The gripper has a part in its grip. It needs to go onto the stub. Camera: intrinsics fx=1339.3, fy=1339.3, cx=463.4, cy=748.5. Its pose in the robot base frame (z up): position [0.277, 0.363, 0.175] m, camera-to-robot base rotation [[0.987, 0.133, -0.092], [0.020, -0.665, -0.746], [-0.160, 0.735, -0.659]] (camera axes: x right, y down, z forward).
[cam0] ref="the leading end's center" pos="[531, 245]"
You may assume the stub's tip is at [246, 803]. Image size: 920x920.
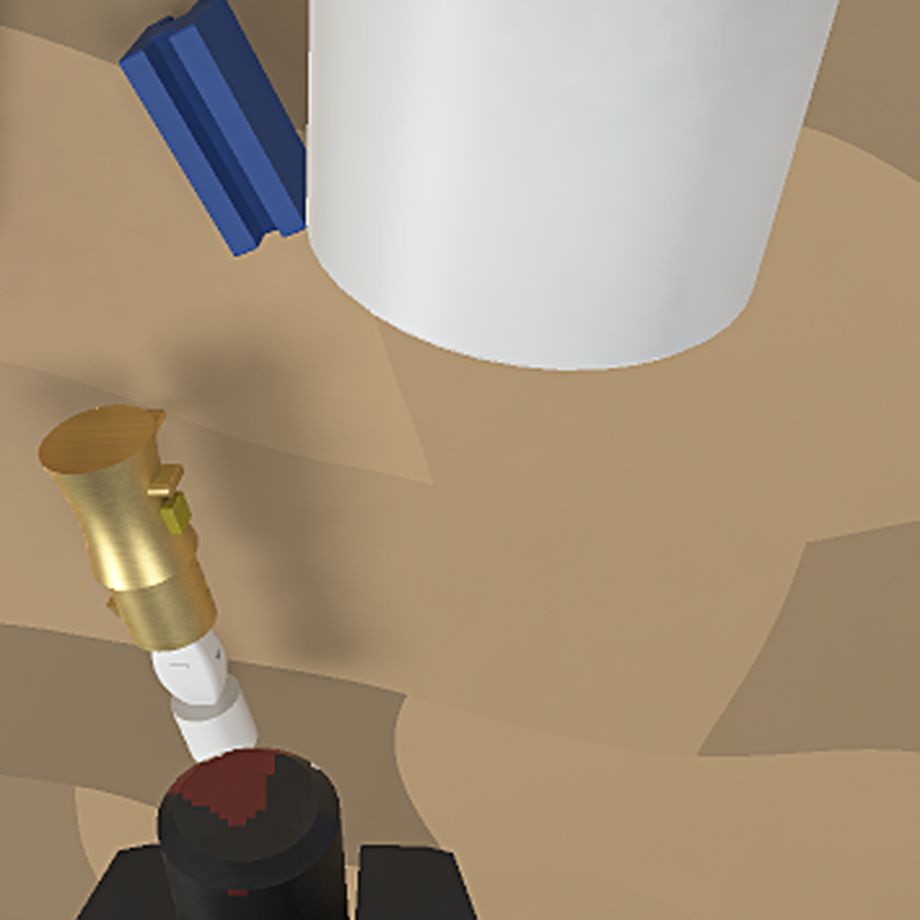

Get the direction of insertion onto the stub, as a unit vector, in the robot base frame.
[0.00, -1.00, -0.01]
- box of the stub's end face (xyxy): [174, 749, 318, 861]
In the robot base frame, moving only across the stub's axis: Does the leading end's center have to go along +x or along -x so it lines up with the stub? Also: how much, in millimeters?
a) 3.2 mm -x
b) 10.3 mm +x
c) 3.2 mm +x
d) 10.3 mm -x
d
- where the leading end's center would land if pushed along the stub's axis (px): [498, 794]
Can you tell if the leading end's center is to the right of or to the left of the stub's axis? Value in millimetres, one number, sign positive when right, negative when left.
10.6
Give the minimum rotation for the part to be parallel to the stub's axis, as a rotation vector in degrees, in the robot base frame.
[0, 0, 5]
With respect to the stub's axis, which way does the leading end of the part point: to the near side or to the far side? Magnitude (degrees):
1 deg to the far side
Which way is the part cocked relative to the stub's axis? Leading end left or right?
left
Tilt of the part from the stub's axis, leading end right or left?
left
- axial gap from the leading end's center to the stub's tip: 24.8 mm
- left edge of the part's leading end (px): [306, 232]
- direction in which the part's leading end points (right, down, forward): [-0.11, 0.64, 0.76]
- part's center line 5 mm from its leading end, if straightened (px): [542, 62]
